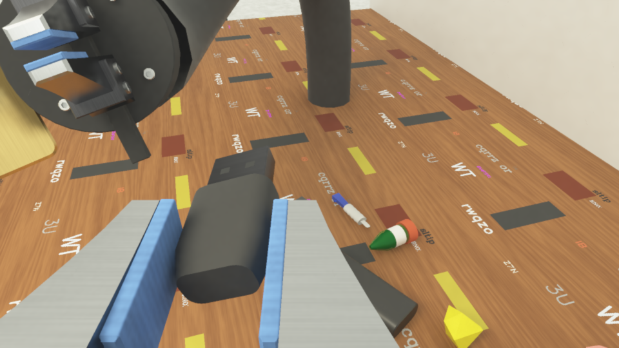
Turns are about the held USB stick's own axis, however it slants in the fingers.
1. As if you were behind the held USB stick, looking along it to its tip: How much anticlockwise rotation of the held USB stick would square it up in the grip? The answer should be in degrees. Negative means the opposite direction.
-17
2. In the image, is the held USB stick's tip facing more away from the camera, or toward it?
Away
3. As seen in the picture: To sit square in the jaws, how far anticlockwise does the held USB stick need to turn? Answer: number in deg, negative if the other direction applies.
-17
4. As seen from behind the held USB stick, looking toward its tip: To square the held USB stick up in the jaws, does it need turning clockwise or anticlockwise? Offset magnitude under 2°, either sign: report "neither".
Clockwise
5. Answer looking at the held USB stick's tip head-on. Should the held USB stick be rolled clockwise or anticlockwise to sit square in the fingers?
Anticlockwise
